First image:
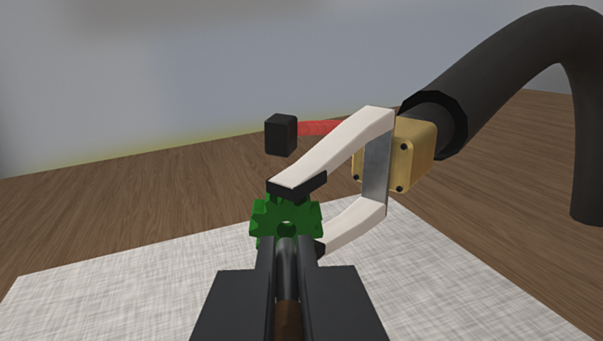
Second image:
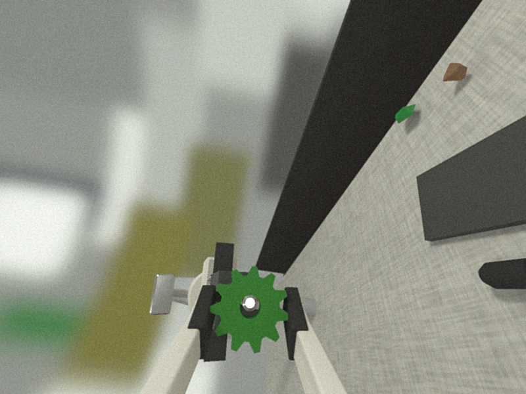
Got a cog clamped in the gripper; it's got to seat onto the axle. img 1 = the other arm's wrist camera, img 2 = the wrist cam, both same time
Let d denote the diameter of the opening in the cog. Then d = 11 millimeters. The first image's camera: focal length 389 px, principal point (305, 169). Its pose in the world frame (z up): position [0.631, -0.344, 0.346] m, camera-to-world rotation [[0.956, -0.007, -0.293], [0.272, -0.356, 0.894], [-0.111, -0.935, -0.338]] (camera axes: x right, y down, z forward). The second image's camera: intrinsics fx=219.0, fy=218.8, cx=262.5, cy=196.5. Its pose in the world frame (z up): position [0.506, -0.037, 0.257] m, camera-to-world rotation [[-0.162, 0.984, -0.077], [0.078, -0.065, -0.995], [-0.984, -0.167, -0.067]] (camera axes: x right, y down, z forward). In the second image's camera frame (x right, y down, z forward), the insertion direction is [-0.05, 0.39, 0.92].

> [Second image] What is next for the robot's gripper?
It's lined up and straight, so slide it straight on.
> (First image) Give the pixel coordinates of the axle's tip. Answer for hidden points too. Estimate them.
(286, 243)
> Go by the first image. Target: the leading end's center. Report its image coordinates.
(286, 230)
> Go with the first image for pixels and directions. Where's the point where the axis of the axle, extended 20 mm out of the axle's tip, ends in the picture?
(285, 222)
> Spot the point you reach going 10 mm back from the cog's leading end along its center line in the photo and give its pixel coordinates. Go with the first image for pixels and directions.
(286, 220)
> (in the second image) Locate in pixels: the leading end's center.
(249, 304)
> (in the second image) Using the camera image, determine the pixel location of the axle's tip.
(250, 303)
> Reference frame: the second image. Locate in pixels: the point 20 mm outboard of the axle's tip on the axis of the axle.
(250, 304)
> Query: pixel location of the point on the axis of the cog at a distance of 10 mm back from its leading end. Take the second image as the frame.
(250, 306)
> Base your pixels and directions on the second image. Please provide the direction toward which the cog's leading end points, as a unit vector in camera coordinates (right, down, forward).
[-0.06, 0.39, 0.92]
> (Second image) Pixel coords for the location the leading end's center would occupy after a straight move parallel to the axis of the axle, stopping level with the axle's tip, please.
(249, 303)
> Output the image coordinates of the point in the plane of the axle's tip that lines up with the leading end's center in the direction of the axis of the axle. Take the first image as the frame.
(286, 242)
